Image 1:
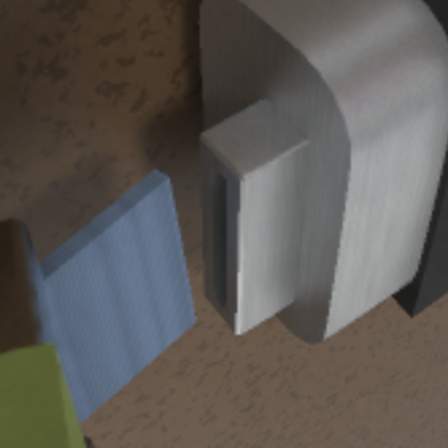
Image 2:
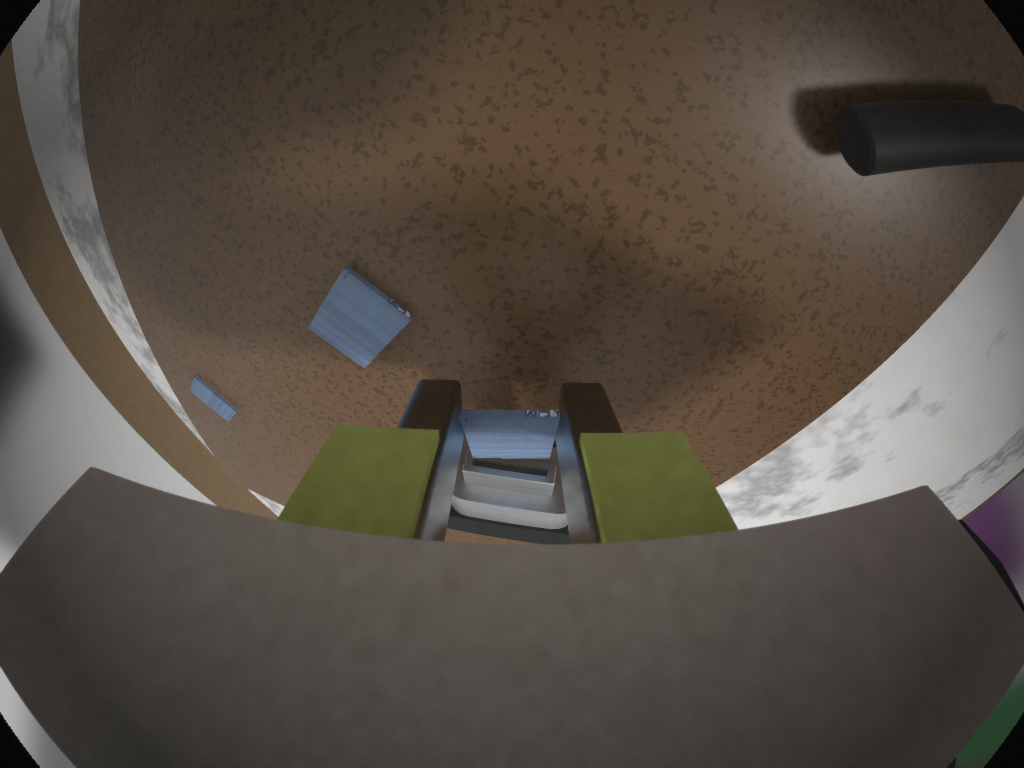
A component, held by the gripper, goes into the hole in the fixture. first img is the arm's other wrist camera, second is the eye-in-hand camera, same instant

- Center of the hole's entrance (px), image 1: (220, 244)
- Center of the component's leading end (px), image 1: (178, 249)
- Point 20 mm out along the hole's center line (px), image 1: (65, 332)
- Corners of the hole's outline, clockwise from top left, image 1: (212, 165), (226, 181), (225, 312), (213, 297)
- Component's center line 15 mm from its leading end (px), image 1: (80, 333)
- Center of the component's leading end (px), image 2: (511, 455)
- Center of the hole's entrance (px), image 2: (509, 467)
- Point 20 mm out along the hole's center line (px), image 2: (510, 432)
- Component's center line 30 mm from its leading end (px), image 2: (509, 416)
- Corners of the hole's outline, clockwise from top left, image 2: (473, 458), (548, 469), (547, 476), (471, 465)
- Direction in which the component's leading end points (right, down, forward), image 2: [0.01, 0.49, 0.87]
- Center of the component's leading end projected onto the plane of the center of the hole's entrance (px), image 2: (510, 462)
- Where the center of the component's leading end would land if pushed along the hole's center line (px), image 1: (209, 231)
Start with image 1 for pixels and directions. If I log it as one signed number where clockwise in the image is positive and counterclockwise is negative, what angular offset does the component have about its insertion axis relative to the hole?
-8°
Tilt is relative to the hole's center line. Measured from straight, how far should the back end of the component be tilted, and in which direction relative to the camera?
7°, away from the camera
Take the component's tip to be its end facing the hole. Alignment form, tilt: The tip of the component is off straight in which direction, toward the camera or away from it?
The tip is off straight by 7° away from the camera.
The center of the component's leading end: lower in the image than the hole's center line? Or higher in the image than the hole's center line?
Higher
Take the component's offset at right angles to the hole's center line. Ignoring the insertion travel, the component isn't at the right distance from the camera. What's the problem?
It's too far from the camera.
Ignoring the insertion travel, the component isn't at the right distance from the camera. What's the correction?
Bring it closer to the camera.
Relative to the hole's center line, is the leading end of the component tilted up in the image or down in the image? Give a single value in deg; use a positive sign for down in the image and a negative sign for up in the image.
-10
